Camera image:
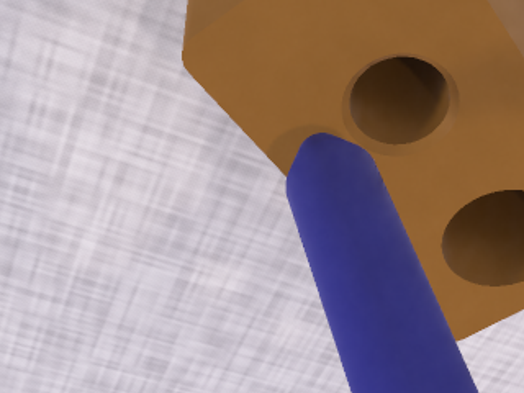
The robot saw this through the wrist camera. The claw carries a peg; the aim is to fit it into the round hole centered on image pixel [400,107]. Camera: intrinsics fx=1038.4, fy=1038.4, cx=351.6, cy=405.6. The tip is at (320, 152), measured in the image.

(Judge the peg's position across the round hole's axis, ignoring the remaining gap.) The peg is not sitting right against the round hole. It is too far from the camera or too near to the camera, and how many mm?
Too far from the camera, by 2 mm.
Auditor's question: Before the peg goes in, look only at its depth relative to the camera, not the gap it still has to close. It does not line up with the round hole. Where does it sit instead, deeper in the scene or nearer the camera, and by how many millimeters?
Deeper in the scene, 2 mm
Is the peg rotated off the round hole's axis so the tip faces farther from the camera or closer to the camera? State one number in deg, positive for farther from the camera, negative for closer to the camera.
+3.1
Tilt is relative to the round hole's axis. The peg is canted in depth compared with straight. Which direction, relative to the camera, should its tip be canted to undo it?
Toward the camera
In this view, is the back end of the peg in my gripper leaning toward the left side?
No
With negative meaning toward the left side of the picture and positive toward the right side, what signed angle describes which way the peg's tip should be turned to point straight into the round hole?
+10.7°
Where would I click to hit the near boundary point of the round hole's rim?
(397, 61)
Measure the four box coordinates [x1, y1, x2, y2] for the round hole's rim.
[349, 61, 450, 149]
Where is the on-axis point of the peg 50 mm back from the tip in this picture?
(386, 322)
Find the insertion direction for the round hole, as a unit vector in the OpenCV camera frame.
[-0.05, -0.76, 0.65]
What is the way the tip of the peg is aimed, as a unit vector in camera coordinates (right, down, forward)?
[-0.23, -0.70, 0.68]
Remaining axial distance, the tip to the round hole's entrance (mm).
10 mm
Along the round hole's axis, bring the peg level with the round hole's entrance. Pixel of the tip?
(319, 123)
